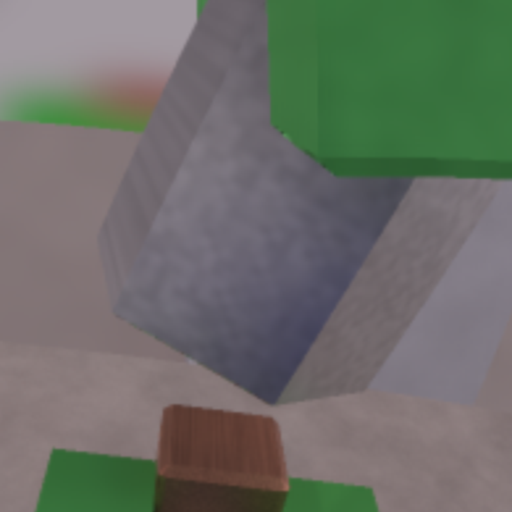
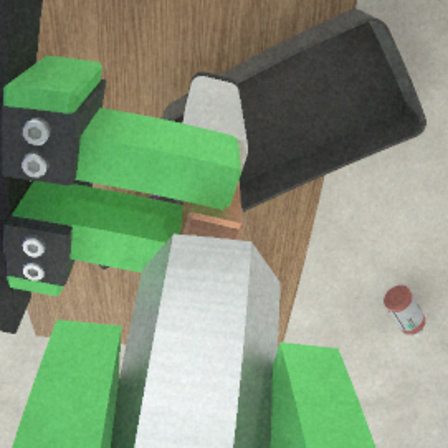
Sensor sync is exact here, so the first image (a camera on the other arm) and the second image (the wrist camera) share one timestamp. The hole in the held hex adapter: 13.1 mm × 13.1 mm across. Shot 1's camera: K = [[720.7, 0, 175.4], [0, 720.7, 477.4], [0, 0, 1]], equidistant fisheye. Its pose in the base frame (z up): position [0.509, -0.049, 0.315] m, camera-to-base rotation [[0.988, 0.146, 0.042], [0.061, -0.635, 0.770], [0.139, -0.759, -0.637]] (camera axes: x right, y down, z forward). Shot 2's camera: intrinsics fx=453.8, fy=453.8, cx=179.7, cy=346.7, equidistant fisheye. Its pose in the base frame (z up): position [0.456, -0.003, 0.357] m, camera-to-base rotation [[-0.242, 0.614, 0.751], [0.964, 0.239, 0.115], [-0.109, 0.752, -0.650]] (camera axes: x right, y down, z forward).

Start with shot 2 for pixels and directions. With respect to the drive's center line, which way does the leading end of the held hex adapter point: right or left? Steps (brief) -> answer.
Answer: Leading end at (211, 274)
30 mm back along its center line: (192, 416)
If it were straight, that would be at (208, 396)
The difference has a component of 16.0 px left
At about 5.98 px/mm, that's 16.0 / 5.98 = 2.7 mm
Its back end leans asin(2.7 / 30) = 5° that way, so its leading end points right
=> right
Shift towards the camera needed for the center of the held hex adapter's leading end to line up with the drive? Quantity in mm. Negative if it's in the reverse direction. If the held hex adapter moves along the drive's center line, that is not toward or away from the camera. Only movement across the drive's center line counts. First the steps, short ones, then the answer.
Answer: Shot 2: leading end at (211, 274), drive at (209, 242)
Shot 1: leading end at (228, 314), drive at (224, 438)
Let g be the gap along the axis, d the offset away from shot 2's camera, and s the offset to the right in shot 2
s ≈ 0.5 mm
In shot 2 it looks 6.4 mm out along the axis: 0.59 g + 0.81 d = 6.4
In shot 1 it looks 11.1 mm out along the axis: 0.84 g + 0.21 d + 0.5 s = 11.1
Solving: g = 13.4 mm, d = -1.8 mm
=> -1.8
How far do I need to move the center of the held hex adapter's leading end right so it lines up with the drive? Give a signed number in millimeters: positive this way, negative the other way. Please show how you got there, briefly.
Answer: Leading end at (211, 274), drive at (209, 242)
Gap along the axis ≈ 13.5 mm
Pushed straight on, it lands at (211, 235)
Its miss has a component of 2.0 px right
Scale that way ≈ 4.41 px/mm
Offset = 2.0 / 4.41 = 0.5 mm
=> -0.5
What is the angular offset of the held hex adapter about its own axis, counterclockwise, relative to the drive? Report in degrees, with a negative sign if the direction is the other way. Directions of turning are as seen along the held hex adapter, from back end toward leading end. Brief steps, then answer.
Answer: Across its leading end, its midline runs from (146, 267) to (276, 281)
Matched to the drive, that would run from (147, 259) to (272, 288)
So it's rolled about 13° counterclockwise
=> 13
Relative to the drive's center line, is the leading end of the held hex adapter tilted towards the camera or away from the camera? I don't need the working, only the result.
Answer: towards
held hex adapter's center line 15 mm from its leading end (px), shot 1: (308, 170)
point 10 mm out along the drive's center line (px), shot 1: (242, 350)
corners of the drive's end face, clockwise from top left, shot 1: (172, 403), (272, 416), (282, 477), (169, 463)
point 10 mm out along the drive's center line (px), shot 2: (209, 270)
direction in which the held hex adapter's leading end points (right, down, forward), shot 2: [0.14, -0.90, 0.41]
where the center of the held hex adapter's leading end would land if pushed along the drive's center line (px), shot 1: (205, 436)
